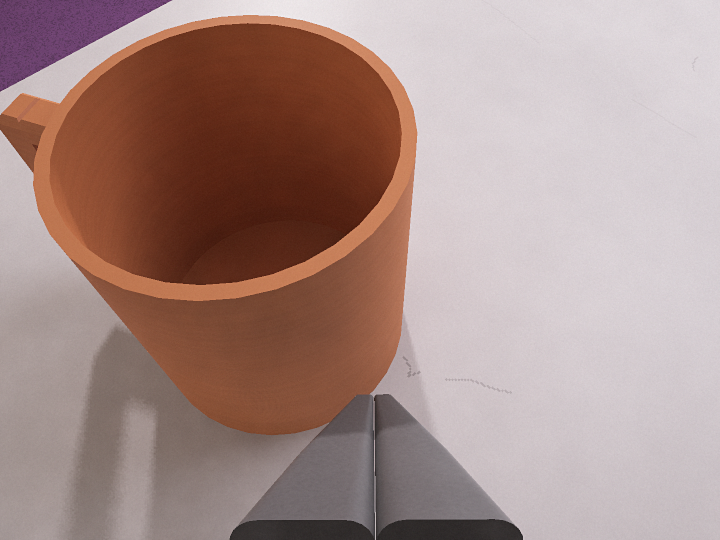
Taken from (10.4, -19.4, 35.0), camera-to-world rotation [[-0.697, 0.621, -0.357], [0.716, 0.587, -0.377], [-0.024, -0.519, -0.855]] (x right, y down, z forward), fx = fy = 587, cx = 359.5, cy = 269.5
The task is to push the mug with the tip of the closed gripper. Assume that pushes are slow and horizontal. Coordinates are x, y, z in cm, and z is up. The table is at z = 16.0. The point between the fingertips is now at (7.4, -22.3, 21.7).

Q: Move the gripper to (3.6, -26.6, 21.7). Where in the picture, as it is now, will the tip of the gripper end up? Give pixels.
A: (357, 213)

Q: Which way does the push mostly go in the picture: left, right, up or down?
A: up

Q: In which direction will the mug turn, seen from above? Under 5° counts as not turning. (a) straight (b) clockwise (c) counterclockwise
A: c
